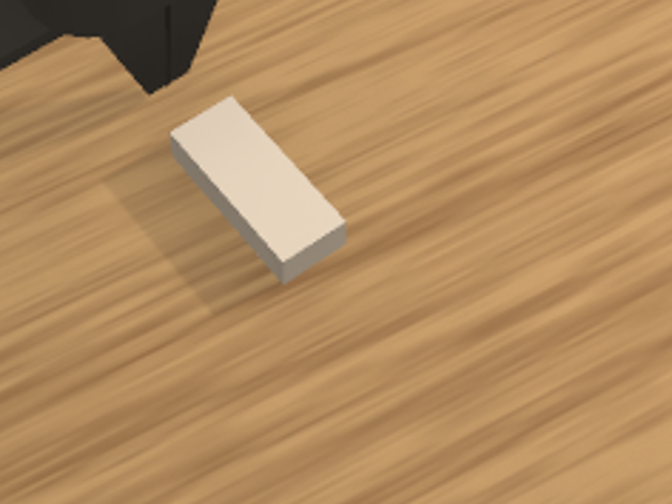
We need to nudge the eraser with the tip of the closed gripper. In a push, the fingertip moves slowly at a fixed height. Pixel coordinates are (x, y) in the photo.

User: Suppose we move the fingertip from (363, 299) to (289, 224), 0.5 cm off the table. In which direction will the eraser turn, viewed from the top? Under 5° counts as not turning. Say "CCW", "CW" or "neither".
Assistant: neither
